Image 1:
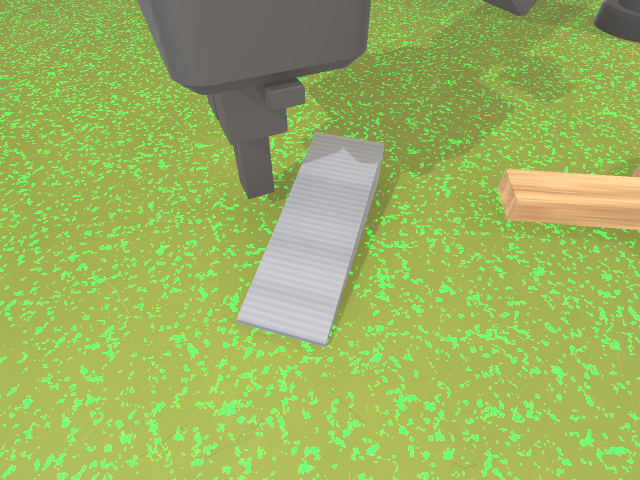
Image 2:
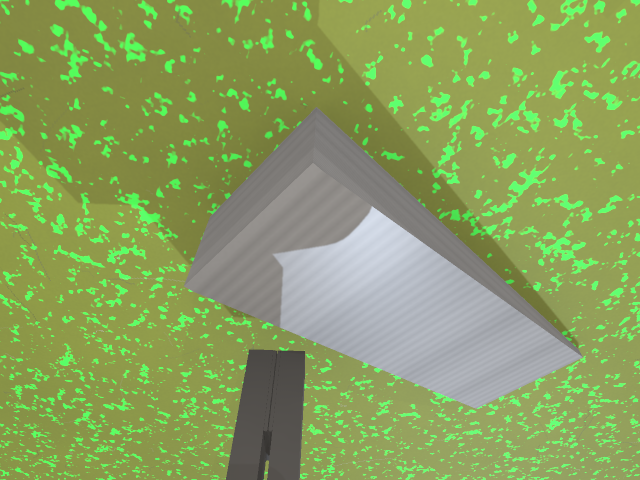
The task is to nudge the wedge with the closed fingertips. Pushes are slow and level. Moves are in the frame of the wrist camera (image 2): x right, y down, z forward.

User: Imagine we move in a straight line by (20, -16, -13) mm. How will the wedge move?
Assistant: It slides along with almost no turn.

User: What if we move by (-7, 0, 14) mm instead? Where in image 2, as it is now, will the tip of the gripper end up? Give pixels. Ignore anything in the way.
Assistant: (260, 353)

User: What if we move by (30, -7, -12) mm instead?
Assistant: (391, 351)
